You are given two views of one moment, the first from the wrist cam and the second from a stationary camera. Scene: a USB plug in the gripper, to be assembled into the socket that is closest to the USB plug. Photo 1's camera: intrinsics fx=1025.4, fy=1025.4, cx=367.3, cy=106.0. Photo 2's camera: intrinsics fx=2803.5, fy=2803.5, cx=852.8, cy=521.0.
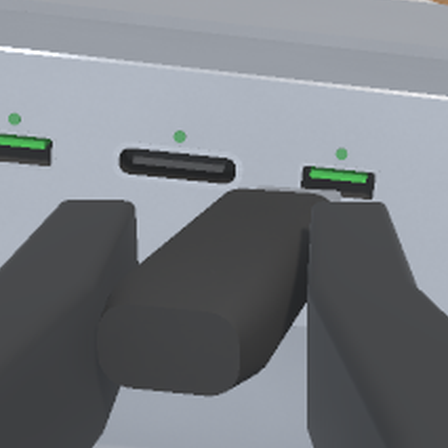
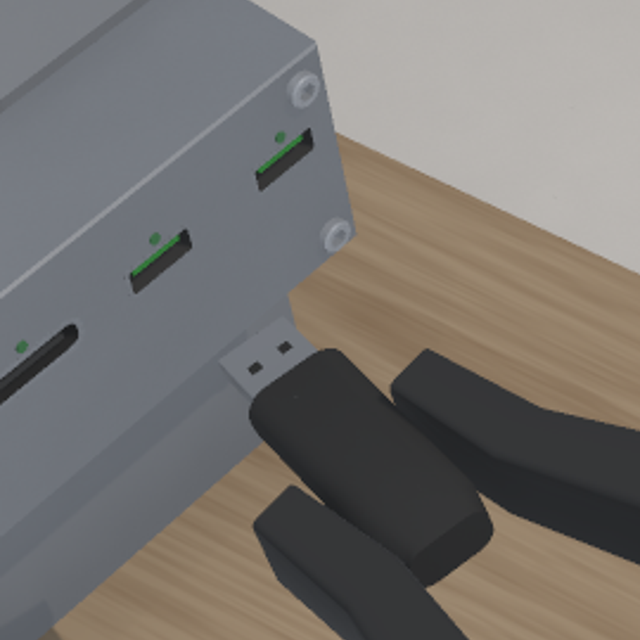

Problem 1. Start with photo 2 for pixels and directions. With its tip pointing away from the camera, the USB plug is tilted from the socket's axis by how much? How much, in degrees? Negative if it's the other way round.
10

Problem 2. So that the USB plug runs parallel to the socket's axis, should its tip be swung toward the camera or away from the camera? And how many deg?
Toward, 10 degrees

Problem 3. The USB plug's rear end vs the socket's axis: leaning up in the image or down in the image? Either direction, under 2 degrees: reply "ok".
Down

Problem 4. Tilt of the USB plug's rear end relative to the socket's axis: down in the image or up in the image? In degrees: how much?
Down, 9 degrees

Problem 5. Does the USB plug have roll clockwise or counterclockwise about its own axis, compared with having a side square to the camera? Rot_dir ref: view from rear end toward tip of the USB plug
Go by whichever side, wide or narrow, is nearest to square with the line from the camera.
Clockwise

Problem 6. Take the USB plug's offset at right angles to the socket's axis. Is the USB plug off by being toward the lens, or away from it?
Toward the lens, 9.1 mm.

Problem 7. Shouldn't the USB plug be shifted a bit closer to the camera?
No

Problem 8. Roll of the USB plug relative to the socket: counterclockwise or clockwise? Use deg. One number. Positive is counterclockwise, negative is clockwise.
6

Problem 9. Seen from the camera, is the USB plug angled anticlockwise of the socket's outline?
Yes
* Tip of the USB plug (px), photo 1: [299, 203]
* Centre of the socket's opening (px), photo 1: [338, 182]
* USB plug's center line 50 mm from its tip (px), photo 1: [176, 340]
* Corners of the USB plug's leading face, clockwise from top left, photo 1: [258, 185], [341, 190], [340, 221], [258, 215]
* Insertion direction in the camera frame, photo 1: [-0.03, -0.28, 0.96]
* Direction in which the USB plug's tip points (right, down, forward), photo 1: [0.17, -0.17, 0.97]
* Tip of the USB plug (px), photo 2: [254, 346]
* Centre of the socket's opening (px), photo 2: [160, 261]
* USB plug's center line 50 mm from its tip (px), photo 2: [443, 540]
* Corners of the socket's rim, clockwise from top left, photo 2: [127, 274], [186, 226], [192, 247], [134, 295]
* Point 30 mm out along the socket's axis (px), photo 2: [299, 354]
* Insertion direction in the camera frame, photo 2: [-0.79, -0.50, 0.36]
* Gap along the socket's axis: 28.5 mm
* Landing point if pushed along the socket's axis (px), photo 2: [120, 256]
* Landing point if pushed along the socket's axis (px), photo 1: [304, 140]

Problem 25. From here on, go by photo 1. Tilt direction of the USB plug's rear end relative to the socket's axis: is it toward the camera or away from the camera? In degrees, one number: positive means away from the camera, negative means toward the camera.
-6

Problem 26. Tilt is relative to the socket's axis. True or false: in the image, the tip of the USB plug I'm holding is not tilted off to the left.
True
